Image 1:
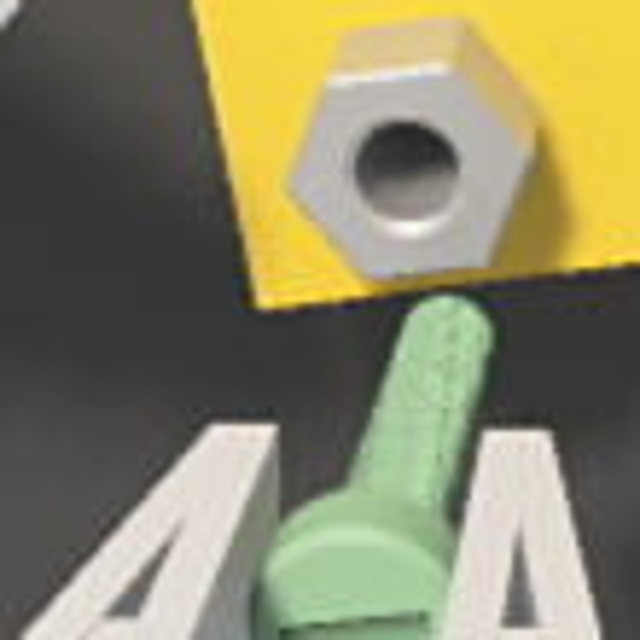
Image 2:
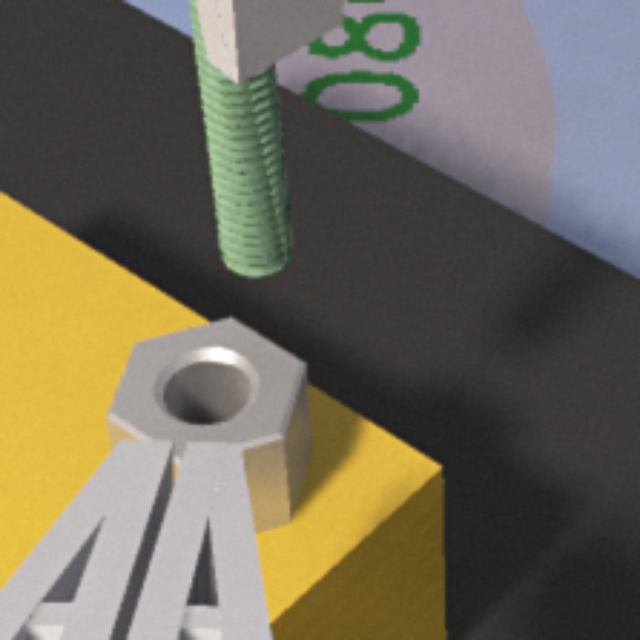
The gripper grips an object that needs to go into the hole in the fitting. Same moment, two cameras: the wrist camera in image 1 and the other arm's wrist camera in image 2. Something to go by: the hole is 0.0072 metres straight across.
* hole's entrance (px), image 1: [405, 175]
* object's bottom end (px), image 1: [448, 337]
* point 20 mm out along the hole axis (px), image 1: [369, 297]
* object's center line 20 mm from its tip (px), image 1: [406, 470]
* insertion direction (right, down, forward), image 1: [0.00, -0.36, 0.93]
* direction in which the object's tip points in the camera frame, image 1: [0.03, -0.33, 0.94]
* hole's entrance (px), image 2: [206, 386]
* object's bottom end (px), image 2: [257, 252]
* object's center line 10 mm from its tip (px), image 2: [247, 163]
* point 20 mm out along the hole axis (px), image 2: [184, 201]
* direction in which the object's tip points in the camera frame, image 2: [0.02, 0.71, 0.71]
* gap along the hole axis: 7 mm
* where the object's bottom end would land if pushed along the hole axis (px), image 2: [263, 315]
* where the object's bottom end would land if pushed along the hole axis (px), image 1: [458, 293]
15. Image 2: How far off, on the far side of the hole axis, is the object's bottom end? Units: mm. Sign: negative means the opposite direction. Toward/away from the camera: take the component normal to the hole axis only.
7
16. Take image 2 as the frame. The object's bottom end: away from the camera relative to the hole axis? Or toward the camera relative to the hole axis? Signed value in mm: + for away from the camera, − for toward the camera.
7
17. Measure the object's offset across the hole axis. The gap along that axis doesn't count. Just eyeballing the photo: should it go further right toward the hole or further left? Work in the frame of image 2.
It should go further left.
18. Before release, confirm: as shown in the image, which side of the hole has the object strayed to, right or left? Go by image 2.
Right
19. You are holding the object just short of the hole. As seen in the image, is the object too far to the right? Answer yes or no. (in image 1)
Yes
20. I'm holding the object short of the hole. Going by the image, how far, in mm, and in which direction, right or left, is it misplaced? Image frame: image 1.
5 mm, right
